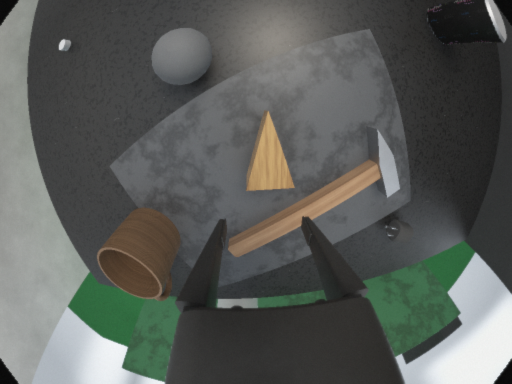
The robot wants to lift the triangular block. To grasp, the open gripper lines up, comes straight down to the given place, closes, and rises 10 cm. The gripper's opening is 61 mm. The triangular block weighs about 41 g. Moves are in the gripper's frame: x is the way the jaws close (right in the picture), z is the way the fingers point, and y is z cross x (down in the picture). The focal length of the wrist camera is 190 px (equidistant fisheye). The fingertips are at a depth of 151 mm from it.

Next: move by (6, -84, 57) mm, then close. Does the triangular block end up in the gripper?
Yes.

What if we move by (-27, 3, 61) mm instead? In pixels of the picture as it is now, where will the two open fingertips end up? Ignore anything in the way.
(208, 194) and (263, 193)
